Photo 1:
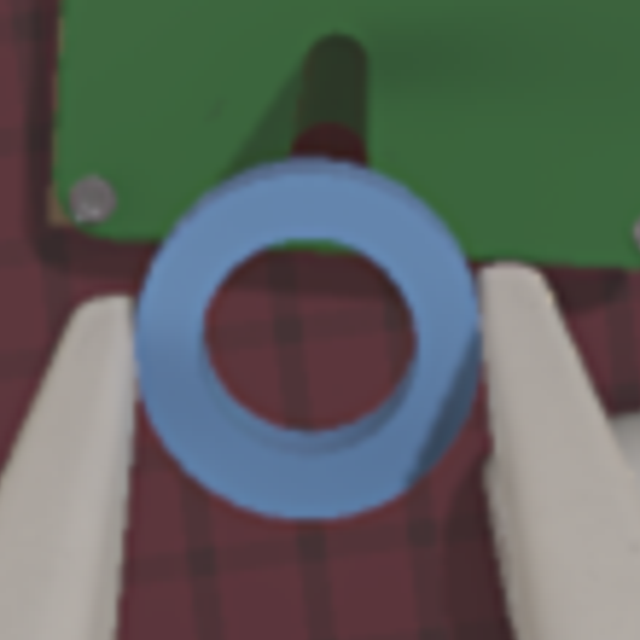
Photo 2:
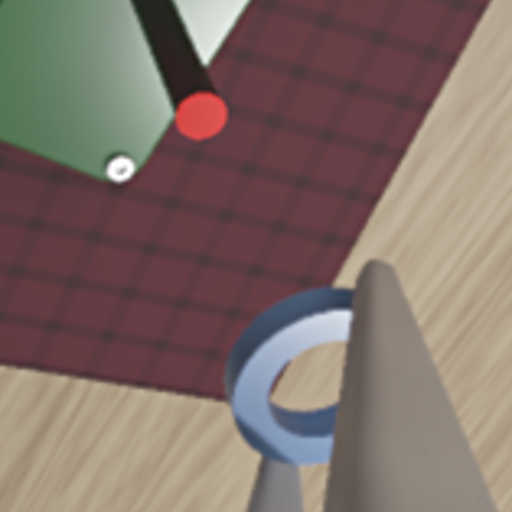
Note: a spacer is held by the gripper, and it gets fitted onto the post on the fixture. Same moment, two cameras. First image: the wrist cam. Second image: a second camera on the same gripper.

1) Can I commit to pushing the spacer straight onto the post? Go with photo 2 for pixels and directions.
Yes. It's lined up and straight, so push it straight on.
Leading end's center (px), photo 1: (310, 326)
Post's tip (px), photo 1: (328, 162)
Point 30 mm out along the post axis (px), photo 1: (323, 230)
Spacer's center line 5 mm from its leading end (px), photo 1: (308, 345)
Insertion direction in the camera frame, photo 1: [0.01, -0.04, 1.00]
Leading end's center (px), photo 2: (316, 363)
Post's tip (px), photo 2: (201, 116)
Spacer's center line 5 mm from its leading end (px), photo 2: (327, 388)
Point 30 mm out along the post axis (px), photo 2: (240, 208)
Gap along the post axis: 68 mm
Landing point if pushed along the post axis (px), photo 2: (209, 117)
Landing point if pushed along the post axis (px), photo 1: (326, 147)
